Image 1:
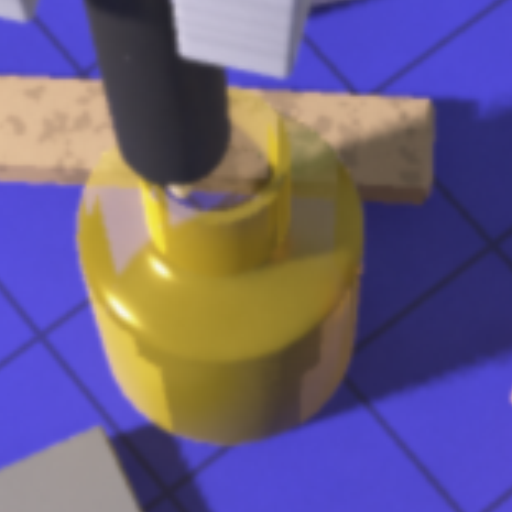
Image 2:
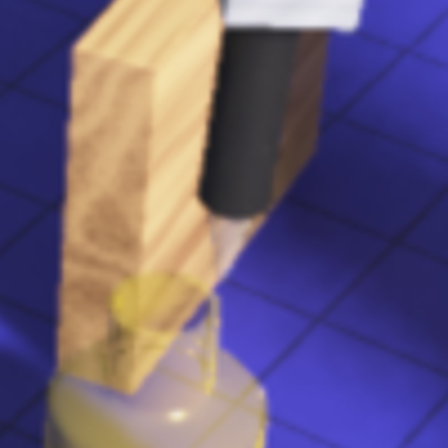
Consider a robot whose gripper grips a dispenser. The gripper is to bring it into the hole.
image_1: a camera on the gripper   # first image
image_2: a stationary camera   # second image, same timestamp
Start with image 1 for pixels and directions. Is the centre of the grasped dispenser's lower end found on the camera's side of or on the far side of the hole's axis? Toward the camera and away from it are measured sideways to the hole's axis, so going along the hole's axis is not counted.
Camera's side
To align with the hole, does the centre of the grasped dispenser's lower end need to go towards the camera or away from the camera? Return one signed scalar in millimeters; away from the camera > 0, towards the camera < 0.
+8.3
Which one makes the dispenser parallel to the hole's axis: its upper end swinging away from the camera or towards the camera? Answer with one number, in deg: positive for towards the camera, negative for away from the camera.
-3
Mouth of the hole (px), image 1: [213, 152]
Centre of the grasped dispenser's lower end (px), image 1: [182, 191]
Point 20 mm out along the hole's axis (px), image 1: [206, 76]
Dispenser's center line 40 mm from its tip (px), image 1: [159, 42]
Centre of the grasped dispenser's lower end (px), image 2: [220, 276]
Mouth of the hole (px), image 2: [164, 304]
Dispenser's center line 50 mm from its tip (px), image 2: [258, 42]
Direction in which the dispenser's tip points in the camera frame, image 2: [-0.06, 0.78, 0.62]
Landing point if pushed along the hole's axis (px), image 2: [217, 308]
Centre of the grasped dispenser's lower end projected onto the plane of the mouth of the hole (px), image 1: [185, 215]
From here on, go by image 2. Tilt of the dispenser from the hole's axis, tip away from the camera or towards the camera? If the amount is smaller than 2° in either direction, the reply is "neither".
neither
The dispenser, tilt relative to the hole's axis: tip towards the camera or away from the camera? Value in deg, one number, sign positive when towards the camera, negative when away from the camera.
+1
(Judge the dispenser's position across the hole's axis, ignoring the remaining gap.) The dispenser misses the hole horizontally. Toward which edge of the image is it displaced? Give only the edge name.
right
